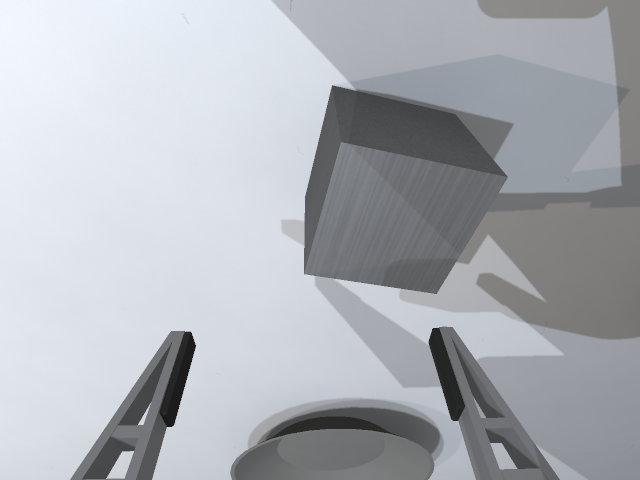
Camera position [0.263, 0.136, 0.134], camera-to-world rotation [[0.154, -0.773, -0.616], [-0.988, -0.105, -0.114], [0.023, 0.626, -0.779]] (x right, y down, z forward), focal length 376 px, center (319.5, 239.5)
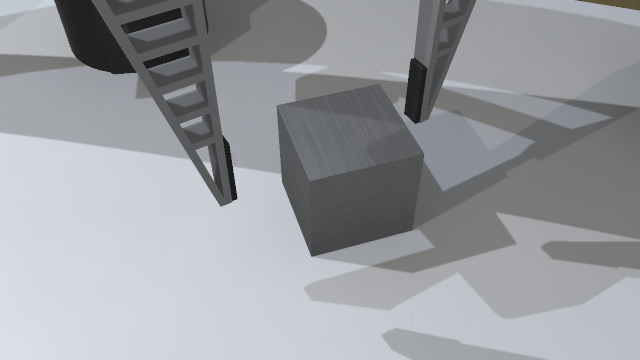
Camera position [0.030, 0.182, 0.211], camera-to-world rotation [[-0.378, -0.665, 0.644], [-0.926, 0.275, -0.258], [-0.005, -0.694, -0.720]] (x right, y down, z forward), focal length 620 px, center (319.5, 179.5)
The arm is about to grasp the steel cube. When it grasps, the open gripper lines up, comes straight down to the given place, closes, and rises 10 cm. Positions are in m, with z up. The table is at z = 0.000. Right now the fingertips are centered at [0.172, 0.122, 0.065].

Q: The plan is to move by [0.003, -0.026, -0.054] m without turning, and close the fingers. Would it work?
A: No
